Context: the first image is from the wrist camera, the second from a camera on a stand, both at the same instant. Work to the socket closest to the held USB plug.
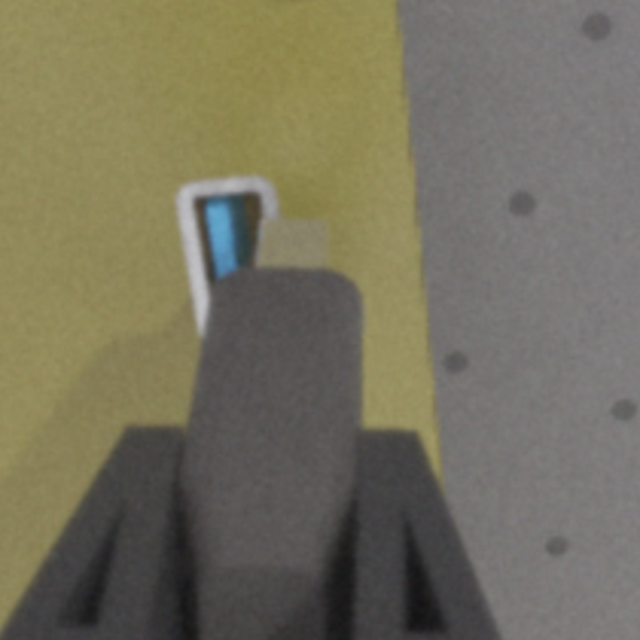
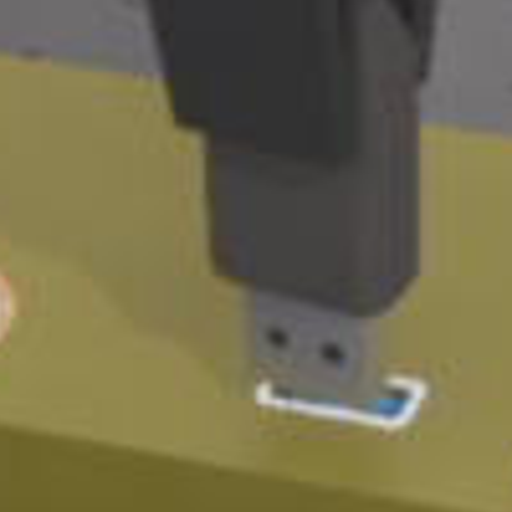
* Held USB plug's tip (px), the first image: [294, 296]
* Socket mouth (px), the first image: [238, 271]
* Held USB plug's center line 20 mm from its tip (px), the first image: [281, 450]
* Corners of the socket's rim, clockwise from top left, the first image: [190, 196], [260, 189], [283, 343], [217, 349]
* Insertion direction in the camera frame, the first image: [0.01, -0.61, 0.79]
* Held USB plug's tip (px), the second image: [318, 384]
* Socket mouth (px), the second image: [340, 393]
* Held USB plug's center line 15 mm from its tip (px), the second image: [314, 242]
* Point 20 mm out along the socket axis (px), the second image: [327, 206]
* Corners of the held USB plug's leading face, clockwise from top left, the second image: [270, 353], [391, 389], [368, 416], [245, 380]
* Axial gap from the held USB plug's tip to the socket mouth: 3.8 mm
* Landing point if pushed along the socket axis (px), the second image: [321, 419]
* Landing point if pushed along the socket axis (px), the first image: [296, 269]
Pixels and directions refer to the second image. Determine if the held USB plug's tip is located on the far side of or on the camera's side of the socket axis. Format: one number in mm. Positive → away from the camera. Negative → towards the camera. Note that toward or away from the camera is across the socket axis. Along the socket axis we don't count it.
-3.7
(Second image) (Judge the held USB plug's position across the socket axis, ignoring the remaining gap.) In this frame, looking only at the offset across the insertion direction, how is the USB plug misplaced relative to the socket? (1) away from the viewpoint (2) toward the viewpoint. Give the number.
2
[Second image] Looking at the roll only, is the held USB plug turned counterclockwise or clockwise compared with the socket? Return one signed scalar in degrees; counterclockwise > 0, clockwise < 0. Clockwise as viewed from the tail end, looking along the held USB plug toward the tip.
-7
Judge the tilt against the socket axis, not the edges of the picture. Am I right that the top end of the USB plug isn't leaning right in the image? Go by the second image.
No
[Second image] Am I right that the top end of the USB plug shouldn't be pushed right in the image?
Yes
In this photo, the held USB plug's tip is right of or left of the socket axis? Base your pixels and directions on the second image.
Left
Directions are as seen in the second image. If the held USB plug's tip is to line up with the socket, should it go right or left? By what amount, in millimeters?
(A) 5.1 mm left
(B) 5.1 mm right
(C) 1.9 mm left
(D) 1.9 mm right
D
